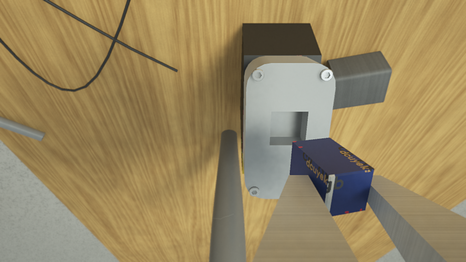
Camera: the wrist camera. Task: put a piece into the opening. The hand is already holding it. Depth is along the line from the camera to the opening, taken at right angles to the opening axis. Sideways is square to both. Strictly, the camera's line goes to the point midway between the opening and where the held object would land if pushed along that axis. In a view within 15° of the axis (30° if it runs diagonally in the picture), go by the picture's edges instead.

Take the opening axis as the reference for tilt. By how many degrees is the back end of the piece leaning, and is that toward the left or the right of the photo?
12.1°, toward the right.

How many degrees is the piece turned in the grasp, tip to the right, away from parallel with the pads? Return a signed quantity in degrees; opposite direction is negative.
-14.2

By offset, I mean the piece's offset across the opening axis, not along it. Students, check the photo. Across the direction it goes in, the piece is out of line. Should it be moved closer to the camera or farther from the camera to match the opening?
Farther

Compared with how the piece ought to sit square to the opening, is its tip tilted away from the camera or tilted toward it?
Toward it

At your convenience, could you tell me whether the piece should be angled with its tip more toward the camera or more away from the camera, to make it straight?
Away

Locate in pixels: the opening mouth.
[288, 128]

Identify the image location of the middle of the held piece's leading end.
[308, 157]

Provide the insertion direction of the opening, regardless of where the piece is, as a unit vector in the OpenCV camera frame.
[0.00, -0.36, 0.93]

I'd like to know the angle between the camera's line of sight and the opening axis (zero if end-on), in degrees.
24.4

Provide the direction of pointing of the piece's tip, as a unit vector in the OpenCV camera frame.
[-0.24, -0.36, 0.90]

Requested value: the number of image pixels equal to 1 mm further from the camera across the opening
1.8

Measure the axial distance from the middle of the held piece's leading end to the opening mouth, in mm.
37.9

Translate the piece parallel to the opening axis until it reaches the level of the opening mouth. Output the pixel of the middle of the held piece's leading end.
[289, 122]

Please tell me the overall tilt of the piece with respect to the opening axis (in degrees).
14.2
